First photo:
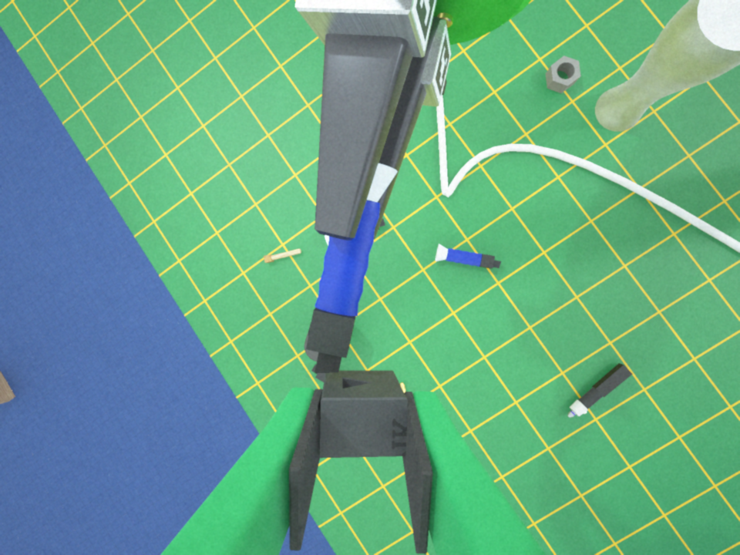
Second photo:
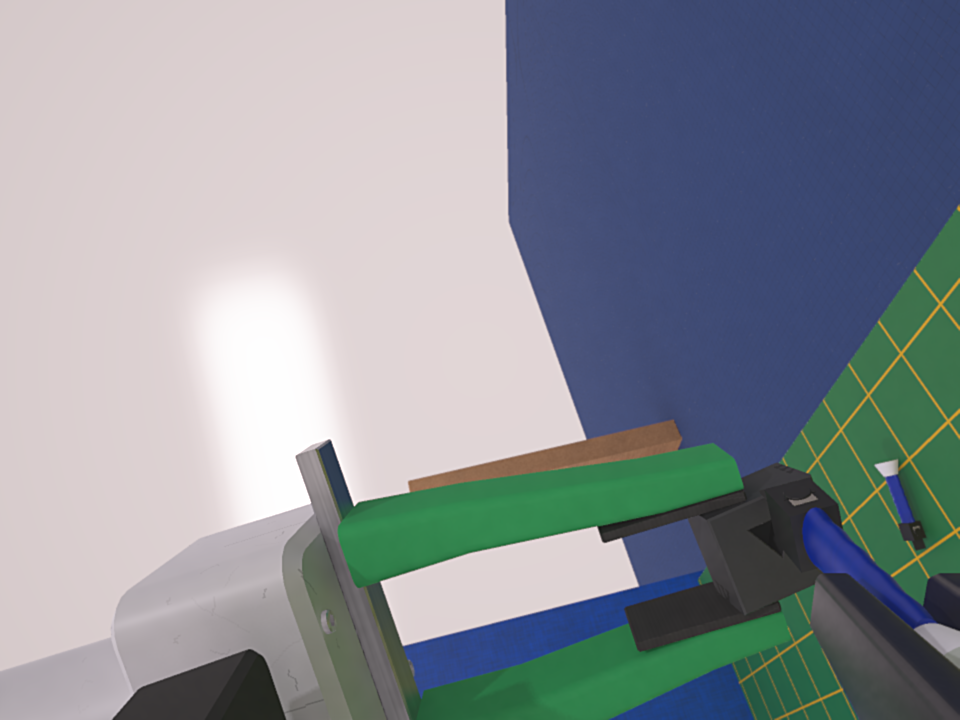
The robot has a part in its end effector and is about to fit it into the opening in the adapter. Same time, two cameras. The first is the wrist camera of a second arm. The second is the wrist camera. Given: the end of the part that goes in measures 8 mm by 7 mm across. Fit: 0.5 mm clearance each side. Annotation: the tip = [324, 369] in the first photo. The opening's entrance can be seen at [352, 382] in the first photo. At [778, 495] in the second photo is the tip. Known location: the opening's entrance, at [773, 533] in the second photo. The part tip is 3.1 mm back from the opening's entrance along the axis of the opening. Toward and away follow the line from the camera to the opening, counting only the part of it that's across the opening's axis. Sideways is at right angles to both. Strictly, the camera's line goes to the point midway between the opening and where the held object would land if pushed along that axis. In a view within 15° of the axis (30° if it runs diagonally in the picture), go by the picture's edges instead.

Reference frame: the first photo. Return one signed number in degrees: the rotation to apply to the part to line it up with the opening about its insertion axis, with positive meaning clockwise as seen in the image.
-5

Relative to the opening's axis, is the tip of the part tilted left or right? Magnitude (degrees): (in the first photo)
Left, 10°

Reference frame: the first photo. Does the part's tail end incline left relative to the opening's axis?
No

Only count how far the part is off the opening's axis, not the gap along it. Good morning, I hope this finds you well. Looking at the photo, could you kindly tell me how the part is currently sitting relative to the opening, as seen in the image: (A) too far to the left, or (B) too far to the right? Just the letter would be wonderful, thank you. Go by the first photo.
A

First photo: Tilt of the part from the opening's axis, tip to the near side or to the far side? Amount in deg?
Far side, 9°

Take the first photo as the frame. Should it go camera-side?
Yes.

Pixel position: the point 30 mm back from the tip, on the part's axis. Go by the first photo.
[343, 276]

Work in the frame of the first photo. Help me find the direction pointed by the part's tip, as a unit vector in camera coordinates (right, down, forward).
[-0.21, 0.97, 0.15]

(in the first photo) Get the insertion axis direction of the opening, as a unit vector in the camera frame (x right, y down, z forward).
[-0.02, 1.00, 0.02]

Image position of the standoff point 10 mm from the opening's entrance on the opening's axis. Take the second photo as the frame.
[796, 546]

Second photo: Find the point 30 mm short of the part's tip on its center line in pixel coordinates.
[848, 568]

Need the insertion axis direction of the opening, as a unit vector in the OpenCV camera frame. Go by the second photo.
[-0.07, -0.03, 1.00]

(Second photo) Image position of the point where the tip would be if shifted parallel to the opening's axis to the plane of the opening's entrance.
[771, 491]

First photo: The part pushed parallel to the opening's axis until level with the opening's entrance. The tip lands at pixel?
[323, 379]

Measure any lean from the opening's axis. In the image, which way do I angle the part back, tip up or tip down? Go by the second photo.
Tip down

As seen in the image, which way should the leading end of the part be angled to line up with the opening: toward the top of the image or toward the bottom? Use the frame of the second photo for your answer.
bottom
